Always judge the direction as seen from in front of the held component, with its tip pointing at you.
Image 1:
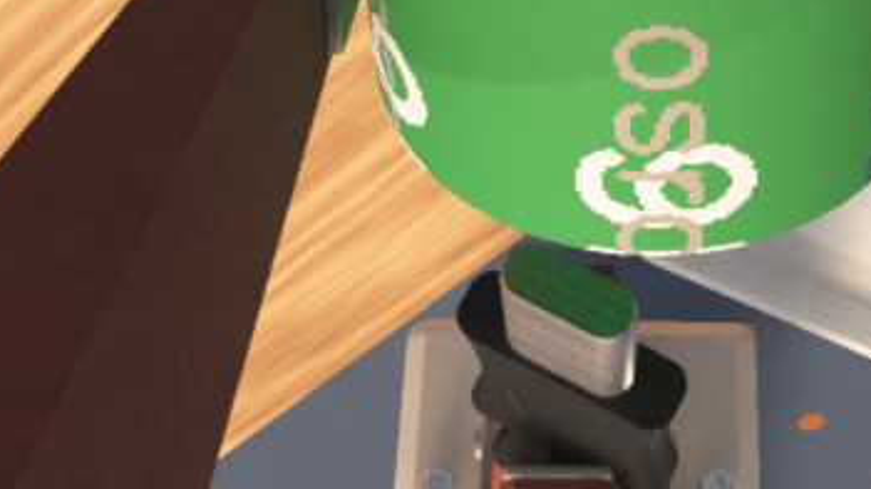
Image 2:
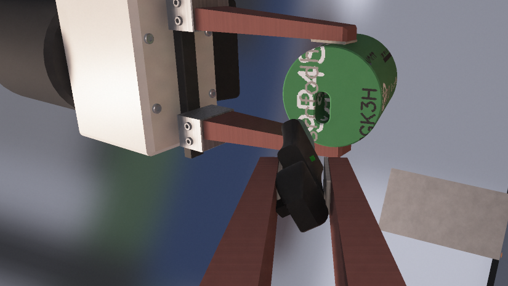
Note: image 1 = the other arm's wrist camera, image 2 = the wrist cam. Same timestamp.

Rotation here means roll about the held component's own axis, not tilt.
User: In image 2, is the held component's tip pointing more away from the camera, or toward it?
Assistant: away
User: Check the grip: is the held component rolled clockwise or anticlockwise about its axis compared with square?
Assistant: clockwise
